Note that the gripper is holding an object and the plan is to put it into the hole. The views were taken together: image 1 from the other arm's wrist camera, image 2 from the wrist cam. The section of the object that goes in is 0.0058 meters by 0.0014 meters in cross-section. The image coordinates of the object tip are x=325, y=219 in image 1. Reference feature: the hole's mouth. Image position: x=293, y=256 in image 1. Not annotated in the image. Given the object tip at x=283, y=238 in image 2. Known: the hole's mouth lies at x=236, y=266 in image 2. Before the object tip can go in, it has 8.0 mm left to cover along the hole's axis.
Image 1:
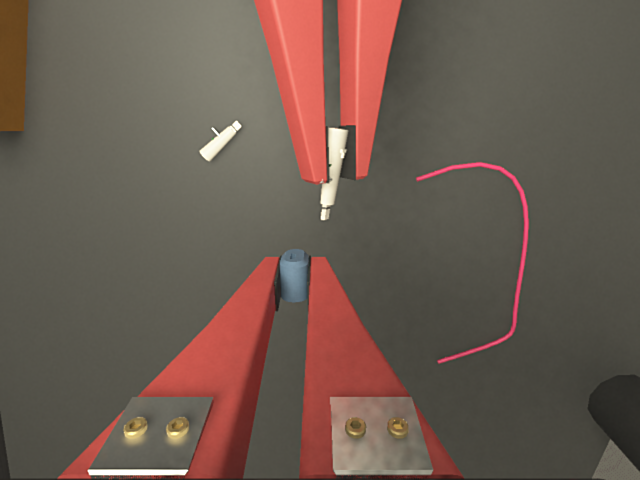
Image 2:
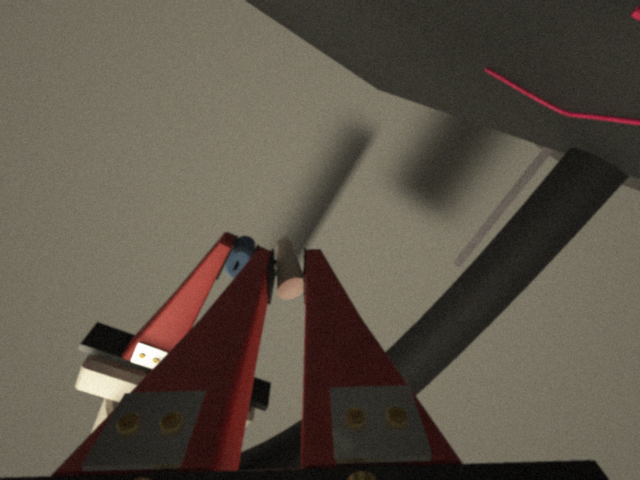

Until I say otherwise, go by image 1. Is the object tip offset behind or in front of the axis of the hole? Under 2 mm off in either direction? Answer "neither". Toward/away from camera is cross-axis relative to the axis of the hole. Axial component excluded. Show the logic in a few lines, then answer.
Image 1: tip at x=325, y=219, hole at x=293, y=256
Image 2: tip at x=283, y=238, hole at x=236, y=266
Let g be the gap along the axis, d the offset away from image 1's camera, and s the offset to the right in image 1
s ≈ 13.7 mm
In image 1 it looks 16.6 mm out along the axis: 0.94 g + 0.35 d - 0.02 s = 16.6
In image 2 it looks -18.0 mm out along the axis: 0.5 g - 0.86 d + 0.09 s = -18.0
Solving: g = 7.9 mm, d = 27.0 mm
Final answer: Behind
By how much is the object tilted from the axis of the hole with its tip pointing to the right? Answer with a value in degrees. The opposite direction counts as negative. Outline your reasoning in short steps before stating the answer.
Tip at x=325, y=219
30 mm back along its center line: x=334, y=152
If it were straight, that would be at x=325, y=151
The difference has a component of 9.0 px to the right
At about 2.31 px/mm, that's 9.0 / 2.31 = 3.9 mm
Its back end leans asin(3.9 / 30) = 7° that way, so its tip points to the left
Final answer: -7
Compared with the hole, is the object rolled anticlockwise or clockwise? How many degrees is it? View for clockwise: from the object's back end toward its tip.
Clockwise, 31°
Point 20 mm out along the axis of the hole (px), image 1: x=292, y=206
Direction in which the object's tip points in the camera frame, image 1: [-0.13, 0.94, 0.31]
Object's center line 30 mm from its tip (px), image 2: x=289, y=274
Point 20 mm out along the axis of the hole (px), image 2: x=229, y=287
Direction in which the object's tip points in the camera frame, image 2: [-0.17, -0.47, 0.87]
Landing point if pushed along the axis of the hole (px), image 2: x=283, y=232
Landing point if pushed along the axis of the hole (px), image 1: x=325, y=235
